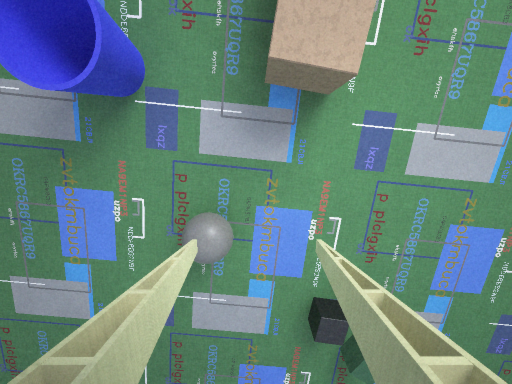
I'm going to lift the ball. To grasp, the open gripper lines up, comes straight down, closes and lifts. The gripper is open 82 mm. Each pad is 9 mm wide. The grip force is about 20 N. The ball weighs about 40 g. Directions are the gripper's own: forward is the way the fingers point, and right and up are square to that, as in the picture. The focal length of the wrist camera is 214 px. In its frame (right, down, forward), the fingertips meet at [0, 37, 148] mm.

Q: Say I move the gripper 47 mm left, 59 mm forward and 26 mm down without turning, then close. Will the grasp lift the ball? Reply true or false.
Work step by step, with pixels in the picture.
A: Open fingertips: [167, 242] and [250, 242]
Their height above the table: 29 mm
Way in: clear.
The fingers overlap it by 21 mm from their tips.
Width at the pads: 48 mm
Once gripped, the pads press on it about 10° from head-on.
Weight: about 40 g
Center of mass: [208, 237], 3 mm horizontally from the middle of where it's gripped
The pads can hold that.
Answer: true

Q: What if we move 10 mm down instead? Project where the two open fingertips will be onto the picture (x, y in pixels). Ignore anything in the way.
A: [198, 258] and [315, 258]

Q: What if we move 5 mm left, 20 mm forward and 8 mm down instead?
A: [197, 243] and [301, 242]

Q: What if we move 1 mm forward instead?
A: [197, 245] and [315, 245]

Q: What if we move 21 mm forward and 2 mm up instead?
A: [204, 231] and [308, 231]

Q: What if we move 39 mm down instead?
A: [200, 294] and [312, 294]

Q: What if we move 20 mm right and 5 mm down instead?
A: [225, 252] and [343, 251]

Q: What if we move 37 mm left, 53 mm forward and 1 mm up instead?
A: [172, 218] and [260, 218]

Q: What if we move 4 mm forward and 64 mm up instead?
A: [192, 150] and [320, 150]
